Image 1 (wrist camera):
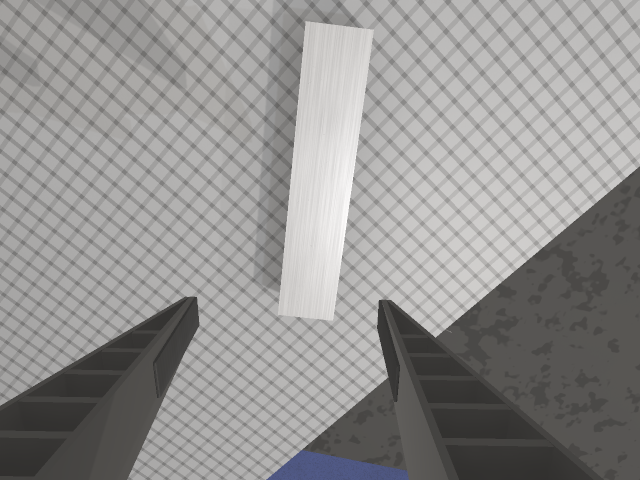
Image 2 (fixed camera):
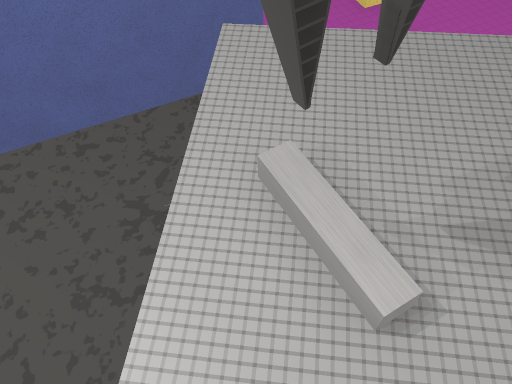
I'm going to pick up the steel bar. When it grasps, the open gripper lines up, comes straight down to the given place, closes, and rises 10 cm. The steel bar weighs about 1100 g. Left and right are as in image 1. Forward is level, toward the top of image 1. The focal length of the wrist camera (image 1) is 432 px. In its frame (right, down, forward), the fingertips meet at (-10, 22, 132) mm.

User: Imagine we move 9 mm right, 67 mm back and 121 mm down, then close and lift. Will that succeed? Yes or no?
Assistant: No

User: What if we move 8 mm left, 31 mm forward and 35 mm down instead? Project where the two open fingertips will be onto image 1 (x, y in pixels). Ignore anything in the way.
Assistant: (196, 188) and (348, 190)

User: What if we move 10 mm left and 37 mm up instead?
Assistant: (107, 389) and (351, 393)

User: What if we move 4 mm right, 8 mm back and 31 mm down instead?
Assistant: (231, 291) and (376, 293)

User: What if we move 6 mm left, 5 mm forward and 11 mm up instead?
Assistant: (166, 313) and (362, 317)
